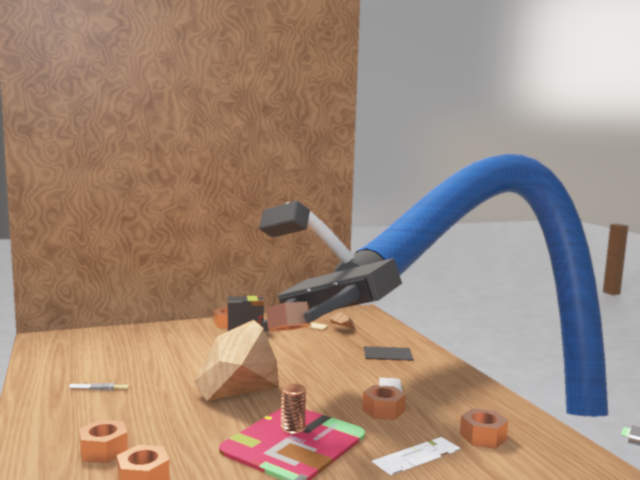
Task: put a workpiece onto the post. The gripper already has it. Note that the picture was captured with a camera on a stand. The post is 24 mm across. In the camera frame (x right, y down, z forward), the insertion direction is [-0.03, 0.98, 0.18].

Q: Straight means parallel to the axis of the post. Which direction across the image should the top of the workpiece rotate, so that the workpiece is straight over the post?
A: Right

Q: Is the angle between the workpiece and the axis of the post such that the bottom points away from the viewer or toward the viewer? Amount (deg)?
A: 25° toward

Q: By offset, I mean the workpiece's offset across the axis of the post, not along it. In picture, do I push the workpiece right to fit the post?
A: Yes

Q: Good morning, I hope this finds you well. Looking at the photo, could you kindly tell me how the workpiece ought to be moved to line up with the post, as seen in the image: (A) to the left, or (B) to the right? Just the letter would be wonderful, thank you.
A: B

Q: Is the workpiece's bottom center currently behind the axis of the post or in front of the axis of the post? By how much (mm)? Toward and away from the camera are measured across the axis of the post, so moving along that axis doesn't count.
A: Hard to tell from this view: probably between 8.0 mm in front and 3.0 mm behind. I'd look again from closer, or from another side.

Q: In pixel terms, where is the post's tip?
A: x=294, y=388

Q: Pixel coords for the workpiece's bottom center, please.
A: x=290, y=327

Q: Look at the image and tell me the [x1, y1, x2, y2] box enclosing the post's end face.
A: [282, 383, 305, 392]

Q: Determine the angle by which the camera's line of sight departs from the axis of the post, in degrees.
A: 66

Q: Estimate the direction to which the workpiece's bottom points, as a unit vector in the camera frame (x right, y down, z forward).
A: [0.13, 0.96, -0.25]

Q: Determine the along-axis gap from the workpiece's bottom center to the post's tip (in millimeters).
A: 59.7

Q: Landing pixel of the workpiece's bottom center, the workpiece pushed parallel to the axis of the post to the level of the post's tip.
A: x=289, y=387
